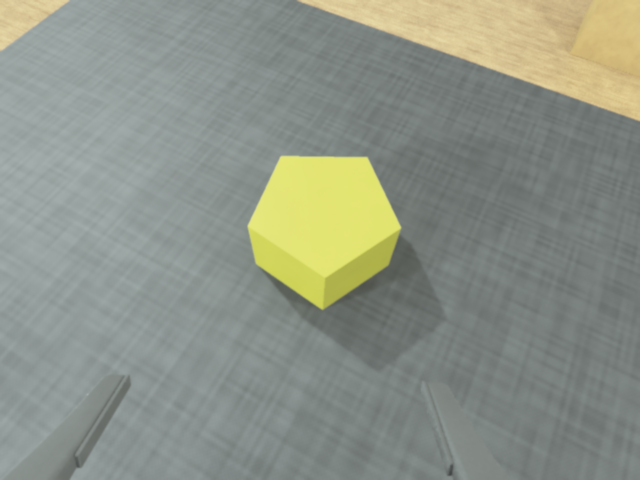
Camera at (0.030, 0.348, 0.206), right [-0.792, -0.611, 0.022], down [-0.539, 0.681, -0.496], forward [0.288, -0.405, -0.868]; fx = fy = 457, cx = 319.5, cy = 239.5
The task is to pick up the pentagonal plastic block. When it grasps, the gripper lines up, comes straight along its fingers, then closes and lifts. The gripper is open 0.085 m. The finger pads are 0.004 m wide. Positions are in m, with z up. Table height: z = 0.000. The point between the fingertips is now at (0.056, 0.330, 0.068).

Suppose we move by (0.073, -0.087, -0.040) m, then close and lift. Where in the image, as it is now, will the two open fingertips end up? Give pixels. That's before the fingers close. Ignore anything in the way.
(195, 162) and (368, 167)

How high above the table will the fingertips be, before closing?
0.028 m

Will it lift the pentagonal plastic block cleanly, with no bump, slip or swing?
No.

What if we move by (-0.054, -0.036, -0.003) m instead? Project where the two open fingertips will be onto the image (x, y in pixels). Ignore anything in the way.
(352, 400) and (637, 406)

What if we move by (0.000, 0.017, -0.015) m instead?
(103, 436) and (381, 442)
